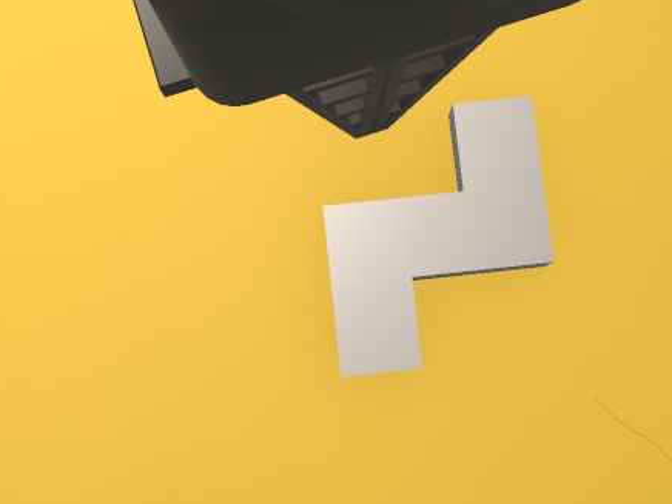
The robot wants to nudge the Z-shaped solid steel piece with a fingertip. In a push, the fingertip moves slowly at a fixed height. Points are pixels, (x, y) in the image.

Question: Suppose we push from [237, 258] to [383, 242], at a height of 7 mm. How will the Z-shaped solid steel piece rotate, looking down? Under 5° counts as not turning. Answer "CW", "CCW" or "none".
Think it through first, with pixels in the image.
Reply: In the image, it goes mostly right.
The center of mass is at [436, 236].
The push's line passes through the center of mass.
Pushing right, through the center of mass, slides it with almost no turn.
Answer: none
